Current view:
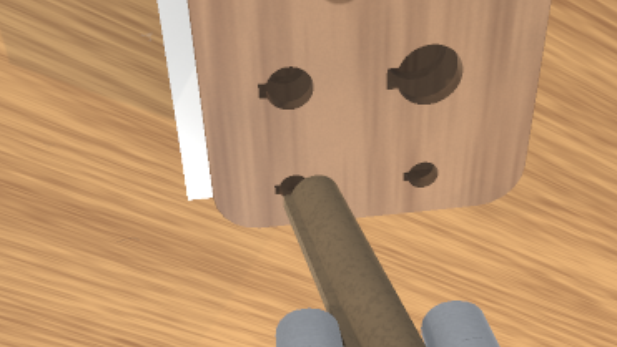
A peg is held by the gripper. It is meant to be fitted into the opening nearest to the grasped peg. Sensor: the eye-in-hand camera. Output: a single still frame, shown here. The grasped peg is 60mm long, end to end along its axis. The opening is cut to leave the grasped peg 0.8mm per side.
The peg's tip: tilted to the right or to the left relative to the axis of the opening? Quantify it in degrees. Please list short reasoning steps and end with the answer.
Tip at (315, 196)
30 mm back along its center line: (354, 275)
If it were straight, that would be at (335, 283)
The difference has a component of 19.8 px to the right
At about 4.94 px/mm, that's 19.8 / 4.94 = 4.0 mm
Its tail end leans asin(4.0 / 30) = 8° that way, so its tip points to the left
Answer: 8° left

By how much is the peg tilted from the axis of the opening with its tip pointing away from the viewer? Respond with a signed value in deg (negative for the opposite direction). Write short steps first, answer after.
Tip at (315, 196)
30 mm back along its center line: (354, 275)
If it were straight, that would be at (335, 283)
The difference has a component of 2.7 px toward the viewer
At about 3.6 px/mm, that's 2.7 / 3.6 = 0.8 mm
Its tail end leans asin(0.8 / 30) = 2° that way, so its tip points away from the viewer
Answer: 2

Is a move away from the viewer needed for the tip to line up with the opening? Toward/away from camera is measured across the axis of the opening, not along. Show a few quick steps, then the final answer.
Tip at (315, 196), opening at (289, 88)
Gap along the axis ≈ 37.9 mm
Pushed straight in, it lands at (296, 116)
Its miss has a component of 29.0 px away from the viewer
Scale that way ≈ 3.11 px/mm
Offset = 29.0 / 3.11 = 9.3 mm
Answer: no

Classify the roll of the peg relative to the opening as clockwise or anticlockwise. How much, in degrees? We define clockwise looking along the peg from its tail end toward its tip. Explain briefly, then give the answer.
Across its tip, its midline runs from (287, 200) to (342, 192)
Matched to the opening, that would run from (287, 201) to (342, 191)
So it's rolled about 2° clockwise
Answer: 2° clockwise

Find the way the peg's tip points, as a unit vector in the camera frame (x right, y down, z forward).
[-0.21, -0.48, 0.85]

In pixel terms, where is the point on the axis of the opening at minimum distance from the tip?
(307, 165)
